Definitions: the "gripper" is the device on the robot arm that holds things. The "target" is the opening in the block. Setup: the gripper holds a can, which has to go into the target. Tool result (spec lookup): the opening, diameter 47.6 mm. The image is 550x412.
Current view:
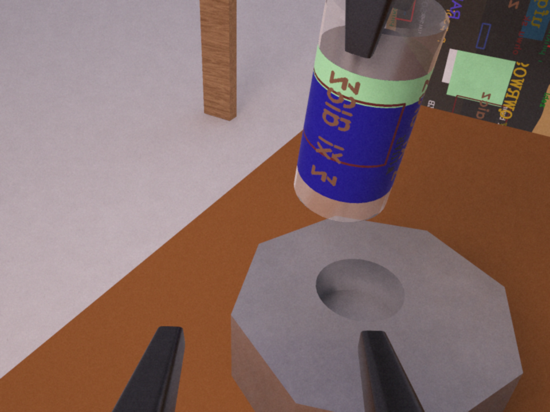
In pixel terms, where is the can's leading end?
(339, 191)
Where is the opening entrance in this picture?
(359, 288)
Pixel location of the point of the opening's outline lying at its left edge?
(316, 280)
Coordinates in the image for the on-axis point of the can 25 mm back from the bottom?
(350, 150)
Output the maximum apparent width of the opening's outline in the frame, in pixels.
90 px
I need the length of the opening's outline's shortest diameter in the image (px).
61 px
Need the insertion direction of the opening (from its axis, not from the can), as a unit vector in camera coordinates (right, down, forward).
[-0.04, 0.82, 0.58]
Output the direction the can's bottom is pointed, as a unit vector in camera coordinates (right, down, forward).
[-0.10, 0.72, 0.68]
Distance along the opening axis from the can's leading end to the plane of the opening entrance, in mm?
55.8 mm
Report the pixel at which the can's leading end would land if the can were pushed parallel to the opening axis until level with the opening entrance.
(327, 276)
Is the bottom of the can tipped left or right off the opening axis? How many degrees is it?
left, 5 degrees
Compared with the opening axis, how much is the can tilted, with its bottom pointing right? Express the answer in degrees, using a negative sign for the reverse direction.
-5
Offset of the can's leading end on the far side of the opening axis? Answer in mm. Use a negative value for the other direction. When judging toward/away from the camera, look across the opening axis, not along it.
+4.7
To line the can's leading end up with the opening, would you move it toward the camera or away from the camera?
toward
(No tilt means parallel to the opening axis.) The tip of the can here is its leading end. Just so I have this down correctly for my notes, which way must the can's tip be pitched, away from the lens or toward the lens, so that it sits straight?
Toward
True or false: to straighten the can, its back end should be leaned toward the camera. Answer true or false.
false
